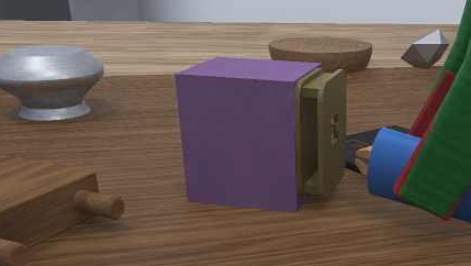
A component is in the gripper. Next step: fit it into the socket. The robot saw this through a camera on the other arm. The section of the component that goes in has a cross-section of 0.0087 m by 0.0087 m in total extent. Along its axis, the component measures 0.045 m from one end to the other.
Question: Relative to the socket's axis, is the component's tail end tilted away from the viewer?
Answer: no

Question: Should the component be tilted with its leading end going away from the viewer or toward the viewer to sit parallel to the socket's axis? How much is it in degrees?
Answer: toward, 14°

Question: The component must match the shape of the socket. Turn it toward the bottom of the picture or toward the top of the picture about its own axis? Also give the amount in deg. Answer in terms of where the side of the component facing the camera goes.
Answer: down, 1°

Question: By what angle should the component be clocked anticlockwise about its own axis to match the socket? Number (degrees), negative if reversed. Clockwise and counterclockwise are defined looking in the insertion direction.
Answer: 1

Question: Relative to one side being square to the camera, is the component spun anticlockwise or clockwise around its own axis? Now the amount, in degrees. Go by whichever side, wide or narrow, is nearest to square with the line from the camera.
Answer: anticlockwise, 20°

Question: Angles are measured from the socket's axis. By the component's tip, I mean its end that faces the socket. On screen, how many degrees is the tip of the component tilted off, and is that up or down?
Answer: 10°, up

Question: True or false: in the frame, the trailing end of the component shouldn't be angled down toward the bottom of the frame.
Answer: True

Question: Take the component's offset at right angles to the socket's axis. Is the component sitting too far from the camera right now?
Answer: No

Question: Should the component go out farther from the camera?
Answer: Yes

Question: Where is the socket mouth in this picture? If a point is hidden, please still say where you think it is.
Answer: [334, 129]

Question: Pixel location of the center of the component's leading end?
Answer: [358, 155]

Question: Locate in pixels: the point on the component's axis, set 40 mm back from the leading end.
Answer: [466, 187]

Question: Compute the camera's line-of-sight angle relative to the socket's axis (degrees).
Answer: 76°

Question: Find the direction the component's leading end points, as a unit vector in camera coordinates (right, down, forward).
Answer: [-0.88, -0.30, 0.36]

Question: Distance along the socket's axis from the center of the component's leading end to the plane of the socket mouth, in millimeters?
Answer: 10.4 mm

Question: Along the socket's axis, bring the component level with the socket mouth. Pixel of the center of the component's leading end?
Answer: [328, 153]
